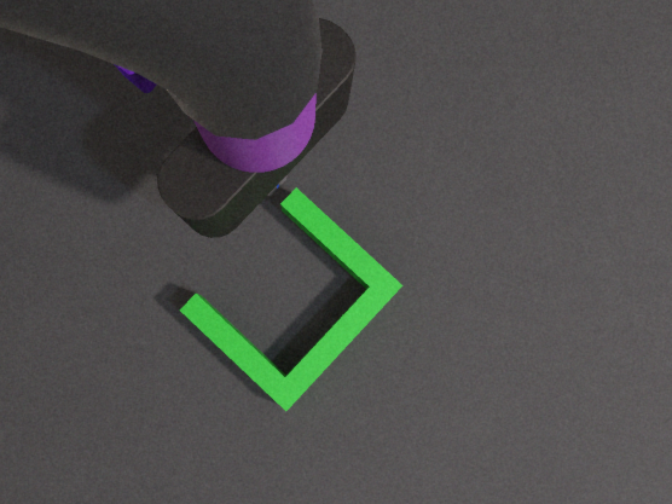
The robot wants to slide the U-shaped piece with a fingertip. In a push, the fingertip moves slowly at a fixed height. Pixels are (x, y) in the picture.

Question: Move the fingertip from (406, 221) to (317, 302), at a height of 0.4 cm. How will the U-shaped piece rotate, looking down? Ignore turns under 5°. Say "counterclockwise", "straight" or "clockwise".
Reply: straight
